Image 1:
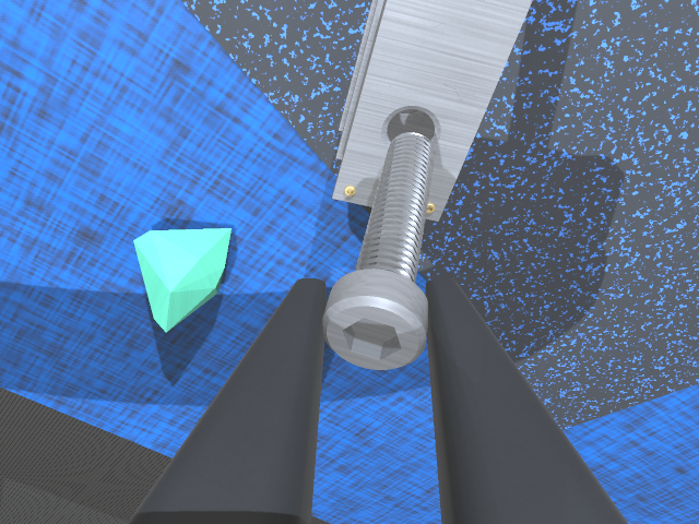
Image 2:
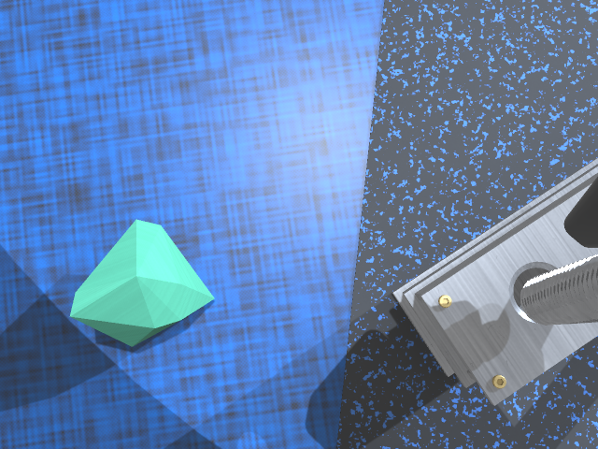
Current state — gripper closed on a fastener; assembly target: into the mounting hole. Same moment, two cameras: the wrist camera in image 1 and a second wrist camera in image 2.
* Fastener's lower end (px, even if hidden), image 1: [411, 151]
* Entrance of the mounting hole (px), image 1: [410, 132]
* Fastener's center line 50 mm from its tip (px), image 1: [391, 245]
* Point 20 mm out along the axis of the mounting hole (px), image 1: [413, 164]
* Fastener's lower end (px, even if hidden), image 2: [545, 299]
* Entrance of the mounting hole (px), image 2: [539, 292]
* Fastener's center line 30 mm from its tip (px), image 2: [584, 292]
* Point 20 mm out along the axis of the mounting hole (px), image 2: [571, 293]
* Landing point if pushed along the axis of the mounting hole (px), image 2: [534, 299]
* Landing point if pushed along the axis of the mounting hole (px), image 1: [410, 140]
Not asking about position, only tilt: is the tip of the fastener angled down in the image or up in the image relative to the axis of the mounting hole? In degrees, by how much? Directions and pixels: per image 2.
Down, 5 degrees
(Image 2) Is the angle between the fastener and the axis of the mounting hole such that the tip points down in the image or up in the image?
Down
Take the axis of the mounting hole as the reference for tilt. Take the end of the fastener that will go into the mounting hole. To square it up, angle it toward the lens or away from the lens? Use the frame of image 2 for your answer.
Toward the lens
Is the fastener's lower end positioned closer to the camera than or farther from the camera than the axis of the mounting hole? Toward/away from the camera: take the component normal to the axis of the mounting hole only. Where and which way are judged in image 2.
Closer
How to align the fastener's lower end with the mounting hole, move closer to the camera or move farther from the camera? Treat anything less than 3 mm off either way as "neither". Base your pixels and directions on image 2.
neither
